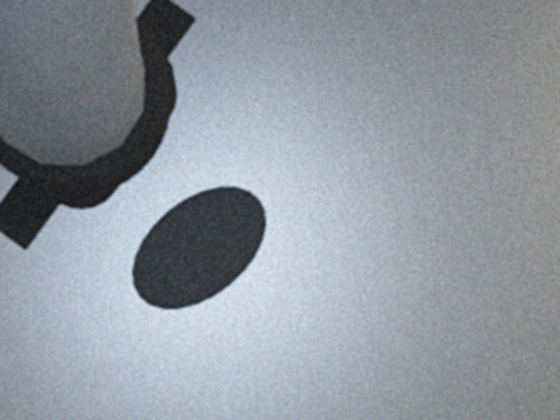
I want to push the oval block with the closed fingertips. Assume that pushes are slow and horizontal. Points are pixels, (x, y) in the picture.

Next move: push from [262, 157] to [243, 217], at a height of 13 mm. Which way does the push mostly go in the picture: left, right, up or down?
down

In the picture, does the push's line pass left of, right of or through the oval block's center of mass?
Right of it

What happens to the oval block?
It slides, and turns clockwise by about 10° (seen from above).
